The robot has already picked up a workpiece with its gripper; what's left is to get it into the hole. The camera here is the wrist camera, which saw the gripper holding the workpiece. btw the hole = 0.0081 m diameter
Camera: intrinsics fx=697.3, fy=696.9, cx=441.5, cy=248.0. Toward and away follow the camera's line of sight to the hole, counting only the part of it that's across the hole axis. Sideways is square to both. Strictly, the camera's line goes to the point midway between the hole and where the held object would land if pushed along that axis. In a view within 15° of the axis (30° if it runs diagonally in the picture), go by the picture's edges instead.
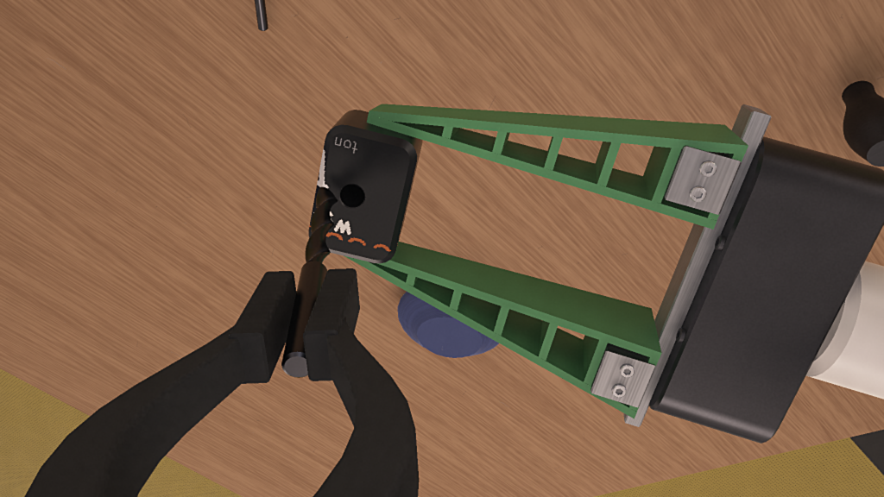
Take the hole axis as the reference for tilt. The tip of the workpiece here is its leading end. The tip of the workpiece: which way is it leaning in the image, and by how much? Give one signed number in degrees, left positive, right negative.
9°

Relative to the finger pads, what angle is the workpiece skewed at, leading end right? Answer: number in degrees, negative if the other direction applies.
-4

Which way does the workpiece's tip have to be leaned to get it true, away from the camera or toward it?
Away

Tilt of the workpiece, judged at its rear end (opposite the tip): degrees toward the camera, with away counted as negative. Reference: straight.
-2°

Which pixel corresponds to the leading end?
(327, 194)

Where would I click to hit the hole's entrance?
(352, 196)

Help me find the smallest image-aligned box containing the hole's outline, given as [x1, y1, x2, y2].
[339, 184, 364, 207]

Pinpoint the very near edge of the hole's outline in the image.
(358, 186)

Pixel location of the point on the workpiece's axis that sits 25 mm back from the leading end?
(321, 230)

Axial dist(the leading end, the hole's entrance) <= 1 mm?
no

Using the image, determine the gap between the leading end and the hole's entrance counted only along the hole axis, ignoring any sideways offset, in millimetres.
7

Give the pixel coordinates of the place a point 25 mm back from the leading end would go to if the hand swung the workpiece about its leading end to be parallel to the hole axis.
(310, 221)

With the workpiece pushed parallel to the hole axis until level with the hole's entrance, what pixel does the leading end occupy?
(332, 188)
